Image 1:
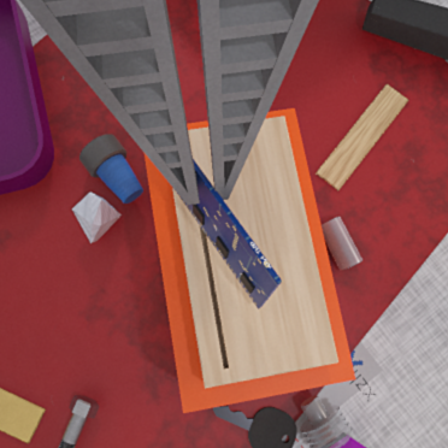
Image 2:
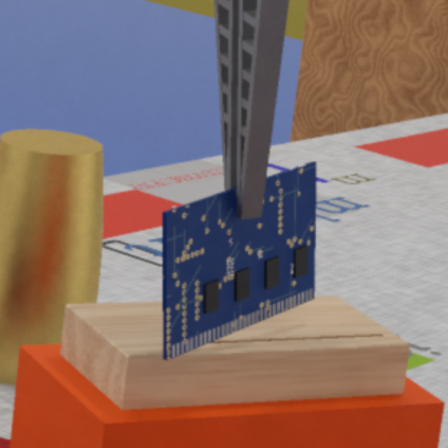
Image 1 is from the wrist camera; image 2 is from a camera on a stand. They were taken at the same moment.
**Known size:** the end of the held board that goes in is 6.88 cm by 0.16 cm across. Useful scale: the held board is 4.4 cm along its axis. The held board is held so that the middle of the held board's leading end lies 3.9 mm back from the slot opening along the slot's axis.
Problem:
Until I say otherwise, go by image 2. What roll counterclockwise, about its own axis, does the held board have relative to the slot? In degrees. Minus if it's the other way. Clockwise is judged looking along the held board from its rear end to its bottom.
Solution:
24.1
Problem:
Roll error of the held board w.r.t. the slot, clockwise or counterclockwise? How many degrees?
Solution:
24.1° counterclockwise
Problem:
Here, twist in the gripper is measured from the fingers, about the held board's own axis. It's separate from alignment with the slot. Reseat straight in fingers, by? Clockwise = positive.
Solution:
+26.9°
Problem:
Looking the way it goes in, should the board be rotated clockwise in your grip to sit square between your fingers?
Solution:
Yes
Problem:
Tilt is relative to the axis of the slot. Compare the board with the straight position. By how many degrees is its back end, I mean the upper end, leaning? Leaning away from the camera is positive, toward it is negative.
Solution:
-3.0°
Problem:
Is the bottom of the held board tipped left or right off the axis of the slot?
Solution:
Right
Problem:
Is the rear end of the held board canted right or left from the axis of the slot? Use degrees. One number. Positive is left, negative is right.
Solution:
6.4
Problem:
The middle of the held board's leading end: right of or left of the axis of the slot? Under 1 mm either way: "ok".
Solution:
Left
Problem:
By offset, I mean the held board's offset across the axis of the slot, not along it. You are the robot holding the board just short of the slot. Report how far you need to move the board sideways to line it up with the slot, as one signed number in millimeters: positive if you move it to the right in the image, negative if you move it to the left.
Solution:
+13.3 mm
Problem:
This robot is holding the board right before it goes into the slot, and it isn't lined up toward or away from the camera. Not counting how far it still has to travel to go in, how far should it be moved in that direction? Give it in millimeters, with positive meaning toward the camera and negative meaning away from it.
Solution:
-6.8 mm
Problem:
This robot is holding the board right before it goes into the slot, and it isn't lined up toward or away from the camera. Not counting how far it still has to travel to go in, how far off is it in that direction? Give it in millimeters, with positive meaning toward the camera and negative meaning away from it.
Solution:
+6.8 mm
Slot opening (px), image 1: (209, 270)
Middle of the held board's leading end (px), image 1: (204, 228)
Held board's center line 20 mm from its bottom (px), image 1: (204, 209)
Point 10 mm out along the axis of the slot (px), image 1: (210, 267)
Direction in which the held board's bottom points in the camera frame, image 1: [-0.03, 0.33, 0.94]
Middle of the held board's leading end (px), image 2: (241, 328)
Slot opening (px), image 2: (284, 339)
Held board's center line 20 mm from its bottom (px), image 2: (242, 264)
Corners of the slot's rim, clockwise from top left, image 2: (183, 342), (378, 334), (381, 336), (185, 344)
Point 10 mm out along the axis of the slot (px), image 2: (288, 307)
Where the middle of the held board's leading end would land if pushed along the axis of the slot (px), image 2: (240, 340)
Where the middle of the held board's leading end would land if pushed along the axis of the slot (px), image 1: (204, 230)
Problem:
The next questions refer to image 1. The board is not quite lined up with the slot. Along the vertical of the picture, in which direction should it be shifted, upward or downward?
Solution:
Downward
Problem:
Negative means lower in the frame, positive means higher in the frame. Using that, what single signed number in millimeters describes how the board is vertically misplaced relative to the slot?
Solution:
+14.8 mm
